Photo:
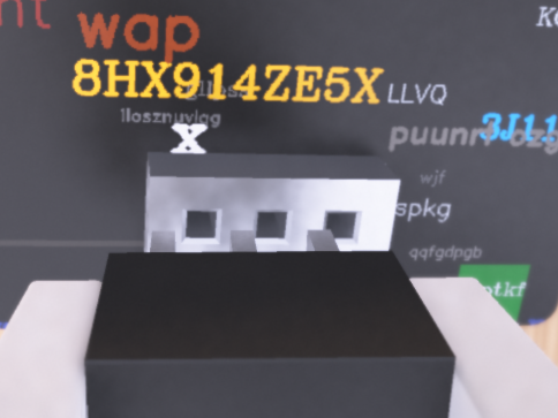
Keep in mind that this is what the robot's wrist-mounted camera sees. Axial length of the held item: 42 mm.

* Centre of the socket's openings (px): (269, 258)
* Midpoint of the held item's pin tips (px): (240, 275)
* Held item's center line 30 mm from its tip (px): (257, 393)
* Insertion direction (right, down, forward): [-0.09, -0.36, 0.93]
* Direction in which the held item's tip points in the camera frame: [-0.01, -0.31, 0.95]
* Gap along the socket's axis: 9.3 mm
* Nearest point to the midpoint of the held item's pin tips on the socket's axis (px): (279, 287)
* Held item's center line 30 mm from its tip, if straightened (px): (276, 403)
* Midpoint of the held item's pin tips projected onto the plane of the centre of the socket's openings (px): (232, 247)
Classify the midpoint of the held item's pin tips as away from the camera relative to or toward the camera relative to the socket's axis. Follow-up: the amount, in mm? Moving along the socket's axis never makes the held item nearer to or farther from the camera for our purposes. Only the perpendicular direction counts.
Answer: Toward, 4.2 mm
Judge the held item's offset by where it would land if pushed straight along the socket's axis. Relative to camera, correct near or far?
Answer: Far
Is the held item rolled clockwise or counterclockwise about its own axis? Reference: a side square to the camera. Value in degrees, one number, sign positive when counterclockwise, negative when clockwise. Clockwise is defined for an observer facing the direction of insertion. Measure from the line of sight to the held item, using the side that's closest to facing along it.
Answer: -8
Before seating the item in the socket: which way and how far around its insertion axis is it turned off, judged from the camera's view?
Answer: counterclockwise 3°
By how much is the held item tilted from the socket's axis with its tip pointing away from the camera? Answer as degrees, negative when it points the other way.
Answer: 4
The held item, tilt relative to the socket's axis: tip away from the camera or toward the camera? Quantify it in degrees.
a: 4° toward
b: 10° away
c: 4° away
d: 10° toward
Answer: c
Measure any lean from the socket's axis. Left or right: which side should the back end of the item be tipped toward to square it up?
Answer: Right
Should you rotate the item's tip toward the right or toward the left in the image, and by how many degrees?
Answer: Toward the left, 3°
